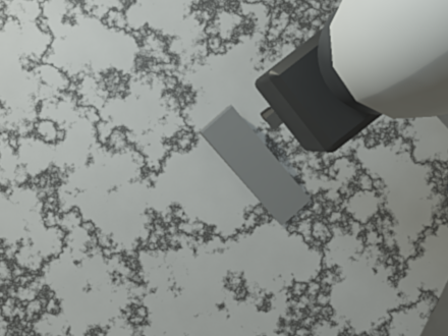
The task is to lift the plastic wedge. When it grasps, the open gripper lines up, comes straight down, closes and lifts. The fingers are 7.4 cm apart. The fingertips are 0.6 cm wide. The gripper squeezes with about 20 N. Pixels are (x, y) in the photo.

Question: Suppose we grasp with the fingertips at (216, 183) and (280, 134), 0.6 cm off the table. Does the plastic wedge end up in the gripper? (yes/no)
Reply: yes
